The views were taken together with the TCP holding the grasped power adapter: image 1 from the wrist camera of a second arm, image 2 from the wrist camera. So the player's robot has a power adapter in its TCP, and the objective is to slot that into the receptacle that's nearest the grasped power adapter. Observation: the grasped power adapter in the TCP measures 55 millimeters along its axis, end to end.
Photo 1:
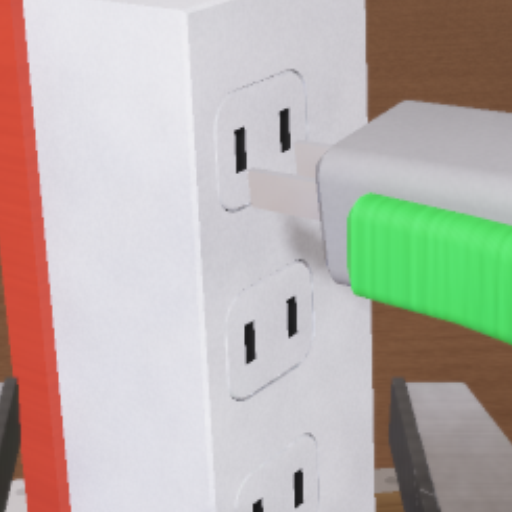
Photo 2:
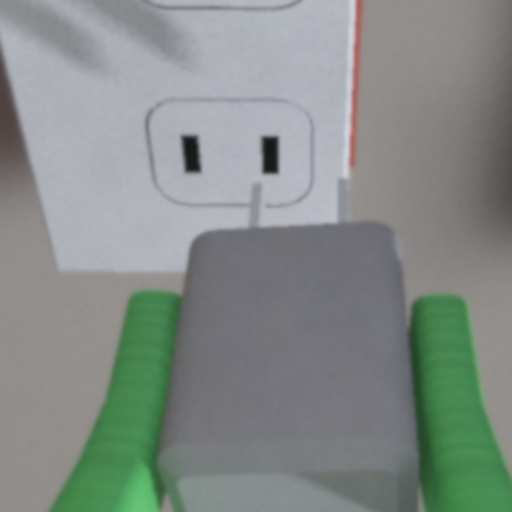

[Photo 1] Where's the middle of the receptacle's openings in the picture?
(263, 139)
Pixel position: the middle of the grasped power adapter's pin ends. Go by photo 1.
(273, 172)
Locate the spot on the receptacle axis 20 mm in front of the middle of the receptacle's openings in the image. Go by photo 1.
(360, 158)
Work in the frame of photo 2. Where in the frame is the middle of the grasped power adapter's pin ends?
(301, 194)
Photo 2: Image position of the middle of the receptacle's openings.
(230, 155)
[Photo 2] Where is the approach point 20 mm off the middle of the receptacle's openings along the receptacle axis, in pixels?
(220, 236)
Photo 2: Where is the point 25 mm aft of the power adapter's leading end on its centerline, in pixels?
(298, 316)
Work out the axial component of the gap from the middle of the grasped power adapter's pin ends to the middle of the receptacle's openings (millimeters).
11 mm
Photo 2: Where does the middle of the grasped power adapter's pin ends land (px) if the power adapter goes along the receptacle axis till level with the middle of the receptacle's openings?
(302, 152)
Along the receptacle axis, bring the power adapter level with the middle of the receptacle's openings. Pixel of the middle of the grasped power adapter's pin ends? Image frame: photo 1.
(221, 161)
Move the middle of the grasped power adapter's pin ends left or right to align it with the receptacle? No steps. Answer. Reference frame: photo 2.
Left
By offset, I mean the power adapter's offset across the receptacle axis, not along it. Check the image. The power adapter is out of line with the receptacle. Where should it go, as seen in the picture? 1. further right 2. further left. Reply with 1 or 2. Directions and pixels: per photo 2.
2
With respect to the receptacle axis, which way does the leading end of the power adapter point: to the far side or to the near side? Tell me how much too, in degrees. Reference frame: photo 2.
Near side, 1.4°
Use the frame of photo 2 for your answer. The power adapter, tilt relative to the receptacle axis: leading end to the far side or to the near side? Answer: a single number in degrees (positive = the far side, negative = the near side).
-1.4
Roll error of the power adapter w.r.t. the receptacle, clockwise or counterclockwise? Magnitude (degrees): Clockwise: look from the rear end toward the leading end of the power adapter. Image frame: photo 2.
Counterclockwise, 5.0°
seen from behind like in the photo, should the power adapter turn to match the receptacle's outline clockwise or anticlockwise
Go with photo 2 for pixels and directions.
clockwise
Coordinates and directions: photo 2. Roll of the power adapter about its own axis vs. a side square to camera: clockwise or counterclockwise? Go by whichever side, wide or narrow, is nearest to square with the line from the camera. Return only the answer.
Counterclockwise
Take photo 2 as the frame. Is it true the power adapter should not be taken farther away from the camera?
No
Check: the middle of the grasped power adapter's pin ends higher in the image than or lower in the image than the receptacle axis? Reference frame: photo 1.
Lower
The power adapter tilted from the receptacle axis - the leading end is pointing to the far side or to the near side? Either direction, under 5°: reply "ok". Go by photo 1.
ok
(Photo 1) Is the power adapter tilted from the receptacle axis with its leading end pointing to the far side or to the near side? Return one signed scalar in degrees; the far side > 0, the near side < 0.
0.7
